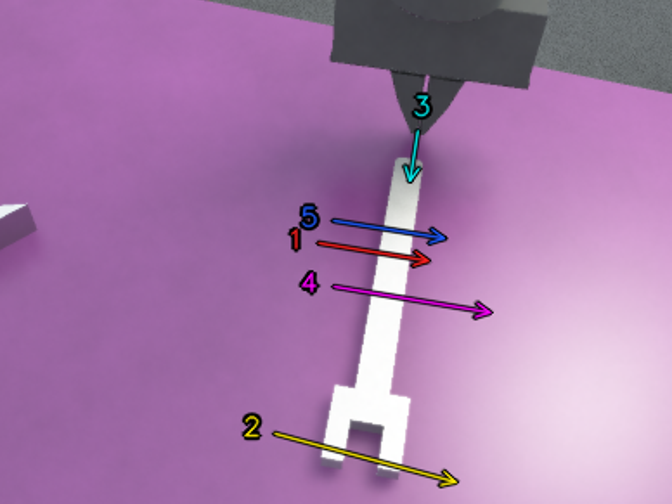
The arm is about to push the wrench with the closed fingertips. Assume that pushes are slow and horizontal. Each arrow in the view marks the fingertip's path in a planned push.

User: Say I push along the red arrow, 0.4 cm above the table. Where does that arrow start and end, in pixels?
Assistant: From (318, 243) to (427, 260)

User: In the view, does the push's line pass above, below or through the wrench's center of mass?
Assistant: Above it

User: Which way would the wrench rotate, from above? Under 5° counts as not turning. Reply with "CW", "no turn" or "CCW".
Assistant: CW
